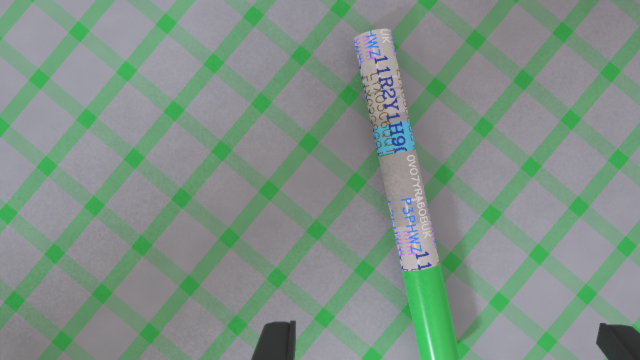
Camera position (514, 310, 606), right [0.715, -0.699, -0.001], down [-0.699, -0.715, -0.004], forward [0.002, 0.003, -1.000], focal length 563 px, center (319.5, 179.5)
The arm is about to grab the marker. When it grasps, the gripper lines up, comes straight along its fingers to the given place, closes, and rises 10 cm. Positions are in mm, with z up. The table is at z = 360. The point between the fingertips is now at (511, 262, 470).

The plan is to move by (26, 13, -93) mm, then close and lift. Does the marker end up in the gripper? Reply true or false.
false

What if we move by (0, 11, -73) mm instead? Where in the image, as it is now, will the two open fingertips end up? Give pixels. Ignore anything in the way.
(283, 257) and (479, 258)

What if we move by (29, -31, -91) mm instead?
(412, 275) and (592, 277)
